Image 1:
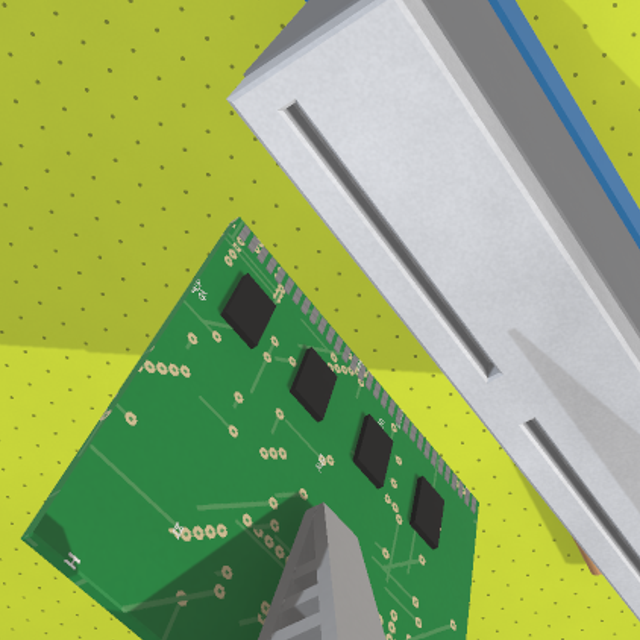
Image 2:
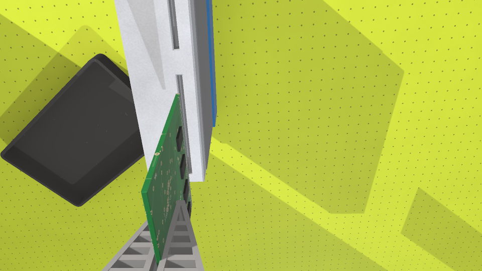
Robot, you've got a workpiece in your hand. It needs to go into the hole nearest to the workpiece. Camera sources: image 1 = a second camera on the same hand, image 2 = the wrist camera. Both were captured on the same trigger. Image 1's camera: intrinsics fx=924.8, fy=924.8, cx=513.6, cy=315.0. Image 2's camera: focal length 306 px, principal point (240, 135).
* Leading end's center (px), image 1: (366, 374)
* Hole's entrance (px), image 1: (399, 253)
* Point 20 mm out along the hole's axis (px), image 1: (385, 309)
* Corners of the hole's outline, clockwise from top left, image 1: (282, 111), (295, 103), (499, 374), (487, 379)
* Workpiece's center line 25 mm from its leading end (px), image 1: (335, 481)
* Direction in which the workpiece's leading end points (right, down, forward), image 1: [0.03, -0.53, 0.85]
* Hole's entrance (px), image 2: (185, 129)
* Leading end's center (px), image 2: (185, 154)
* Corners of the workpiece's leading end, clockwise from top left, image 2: (176, 95), (180, 95), (192, 202), (188, 202)
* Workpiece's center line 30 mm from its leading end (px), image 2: (176, 197)
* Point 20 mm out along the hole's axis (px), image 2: (179, 149)
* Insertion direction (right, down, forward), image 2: [-0.01, -0.51, 0.86]
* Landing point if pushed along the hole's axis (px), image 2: (192, 123)
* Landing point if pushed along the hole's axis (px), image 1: (390, 280)
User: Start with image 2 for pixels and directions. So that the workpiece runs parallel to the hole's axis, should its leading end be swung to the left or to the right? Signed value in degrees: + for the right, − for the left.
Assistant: 1
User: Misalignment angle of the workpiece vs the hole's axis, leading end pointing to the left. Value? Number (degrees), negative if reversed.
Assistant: 1
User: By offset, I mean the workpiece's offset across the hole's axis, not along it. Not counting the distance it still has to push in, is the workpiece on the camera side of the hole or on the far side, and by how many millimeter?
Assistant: On the camera side, 5.0 mm.
